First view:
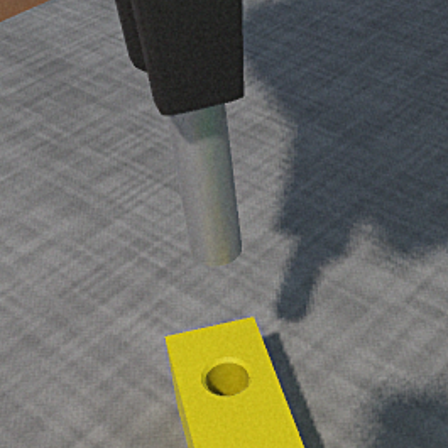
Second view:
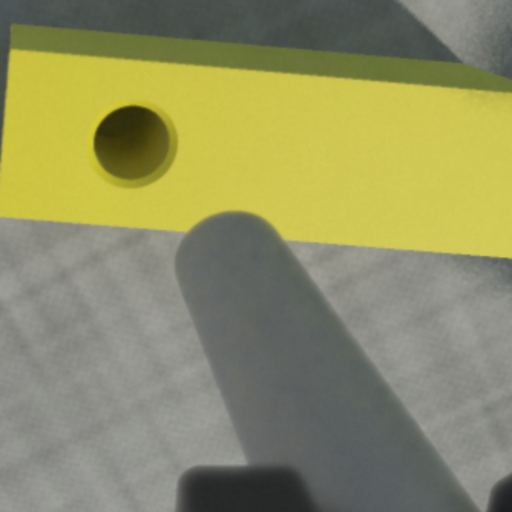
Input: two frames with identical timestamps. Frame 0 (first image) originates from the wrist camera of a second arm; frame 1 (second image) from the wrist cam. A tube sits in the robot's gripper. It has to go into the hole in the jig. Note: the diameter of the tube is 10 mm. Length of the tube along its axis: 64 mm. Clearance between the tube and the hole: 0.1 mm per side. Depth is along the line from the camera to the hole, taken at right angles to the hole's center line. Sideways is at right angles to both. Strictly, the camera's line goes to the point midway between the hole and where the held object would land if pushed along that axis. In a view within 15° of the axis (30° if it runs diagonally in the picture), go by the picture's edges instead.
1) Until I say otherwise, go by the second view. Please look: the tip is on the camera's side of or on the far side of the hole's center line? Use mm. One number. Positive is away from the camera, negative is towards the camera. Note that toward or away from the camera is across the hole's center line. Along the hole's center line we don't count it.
2
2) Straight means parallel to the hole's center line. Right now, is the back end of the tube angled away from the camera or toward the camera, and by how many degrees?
Away from the camera, 2 degrees
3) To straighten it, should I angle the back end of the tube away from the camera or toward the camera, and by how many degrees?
Toward the camera, 2 degrees
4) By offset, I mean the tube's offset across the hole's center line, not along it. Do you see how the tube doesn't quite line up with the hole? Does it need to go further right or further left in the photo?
It needs to go further left.
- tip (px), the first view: (216, 249)
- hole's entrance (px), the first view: (226, 376)
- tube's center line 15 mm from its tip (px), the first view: (207, 187)
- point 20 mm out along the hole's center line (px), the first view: (220, 316)
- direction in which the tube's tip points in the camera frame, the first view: [0.05, 0.71, 0.71]
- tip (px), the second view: (230, 262)
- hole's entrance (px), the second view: (132, 144)
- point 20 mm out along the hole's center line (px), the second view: (153, 188)
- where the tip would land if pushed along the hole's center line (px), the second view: (160, 146)
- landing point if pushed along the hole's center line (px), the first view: (231, 387)
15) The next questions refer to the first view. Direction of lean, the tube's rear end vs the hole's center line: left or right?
left
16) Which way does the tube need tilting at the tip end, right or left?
Left
